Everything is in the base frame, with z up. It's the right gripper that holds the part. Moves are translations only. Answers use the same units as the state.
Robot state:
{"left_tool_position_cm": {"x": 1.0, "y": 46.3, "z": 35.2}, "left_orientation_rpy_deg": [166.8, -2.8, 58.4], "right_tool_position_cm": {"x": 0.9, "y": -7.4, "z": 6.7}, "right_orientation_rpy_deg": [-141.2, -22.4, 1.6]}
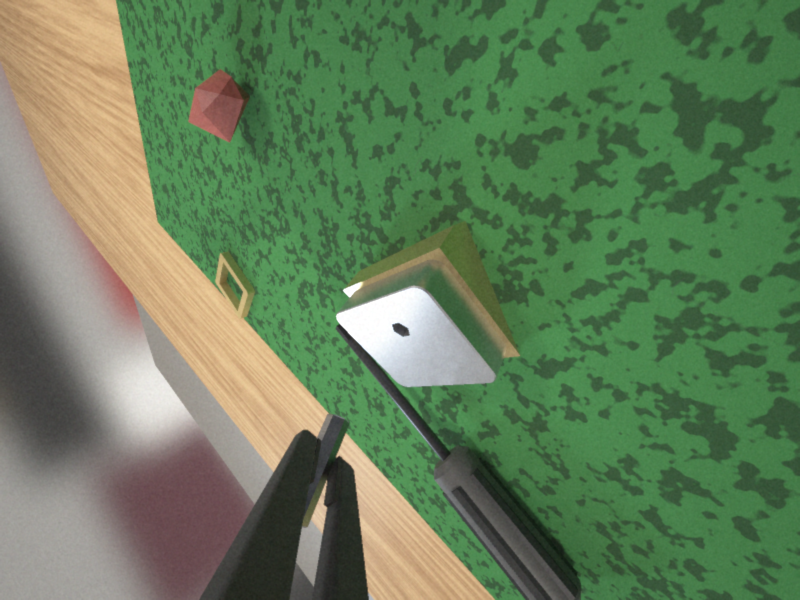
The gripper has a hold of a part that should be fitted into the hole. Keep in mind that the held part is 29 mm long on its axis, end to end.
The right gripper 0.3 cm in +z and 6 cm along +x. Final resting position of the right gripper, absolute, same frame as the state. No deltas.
{"x": 6.9, "y": -7.4, "z": 7.0}
